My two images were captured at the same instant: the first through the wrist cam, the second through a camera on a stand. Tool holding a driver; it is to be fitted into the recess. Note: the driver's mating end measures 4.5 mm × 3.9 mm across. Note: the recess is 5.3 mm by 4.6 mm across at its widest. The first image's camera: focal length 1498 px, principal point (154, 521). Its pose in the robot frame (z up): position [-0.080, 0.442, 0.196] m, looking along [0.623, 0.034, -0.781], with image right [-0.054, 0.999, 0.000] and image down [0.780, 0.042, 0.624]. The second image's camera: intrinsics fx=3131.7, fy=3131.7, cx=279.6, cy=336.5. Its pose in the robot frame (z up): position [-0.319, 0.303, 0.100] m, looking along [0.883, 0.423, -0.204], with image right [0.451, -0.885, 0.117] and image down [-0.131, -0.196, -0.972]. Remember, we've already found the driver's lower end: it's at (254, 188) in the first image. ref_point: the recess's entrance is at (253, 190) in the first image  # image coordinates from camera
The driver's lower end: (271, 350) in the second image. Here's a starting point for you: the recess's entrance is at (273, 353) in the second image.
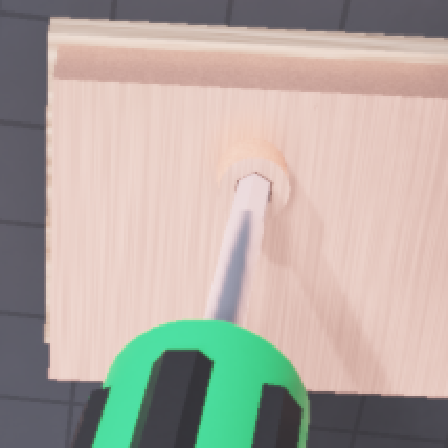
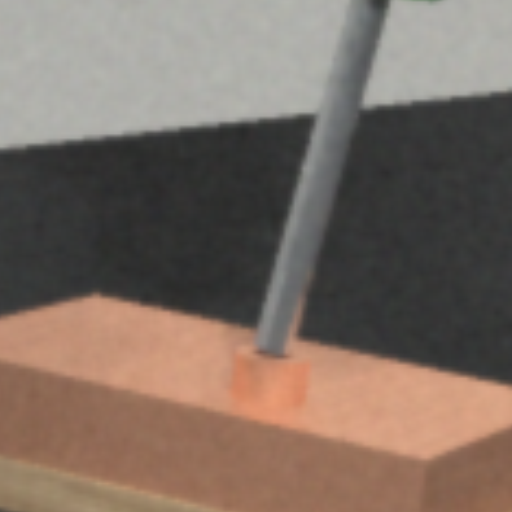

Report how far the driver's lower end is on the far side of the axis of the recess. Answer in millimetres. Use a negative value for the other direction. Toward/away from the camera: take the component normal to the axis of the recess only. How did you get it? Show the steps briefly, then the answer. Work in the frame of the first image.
The first image: tip at (254, 188), recess at (253, 190)
The second image: tip at (271, 350), recess at (273, 353)
Let g be the gap along the axis, d the offset away from the first image's camera, and s the offset to the right in the first image
s ≈ 0.1 mm
In the first image it looks -0.3 mm out along the axis: 0.44 g + 0.9 d = -0.3
In the second image it looks 0.3 mm out along the axis: 0.98 g + 0.2 d + 0.05 s = 0.3
Solving: g = 0.4 mm, d = -0.5 mm
So: -0.5
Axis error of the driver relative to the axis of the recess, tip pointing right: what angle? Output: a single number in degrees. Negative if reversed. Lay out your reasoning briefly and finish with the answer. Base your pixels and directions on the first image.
Tip at (254, 188)
50 mm back along its center line: (202, 419)
If it were straight, that would be at (280, 415)
The difference has a component of 78.2 px left
At about 10.06 px/mm, that's 78.2 / 10.06 = 7.8 mm
Its tail end leans asin(7.8 / 50) = 9° that way, so its tip points right
So: 9
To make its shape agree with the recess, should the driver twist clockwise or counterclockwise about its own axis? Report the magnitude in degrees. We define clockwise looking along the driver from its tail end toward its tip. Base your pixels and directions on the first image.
3 degrees clockwise
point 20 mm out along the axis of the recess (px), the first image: (262, 269)
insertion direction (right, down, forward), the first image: [0.00, -0.62, 0.78]
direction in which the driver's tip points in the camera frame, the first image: [0.15, -0.63, 0.76]
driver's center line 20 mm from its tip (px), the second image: (317, 189)
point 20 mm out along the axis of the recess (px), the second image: (293, 186)
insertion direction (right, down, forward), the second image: [-0.12, 0.97, 0.20]
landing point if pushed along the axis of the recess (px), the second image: (271, 354)
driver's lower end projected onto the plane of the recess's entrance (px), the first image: (254, 186)
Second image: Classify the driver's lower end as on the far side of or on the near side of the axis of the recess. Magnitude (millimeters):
0.5 mm to the near side
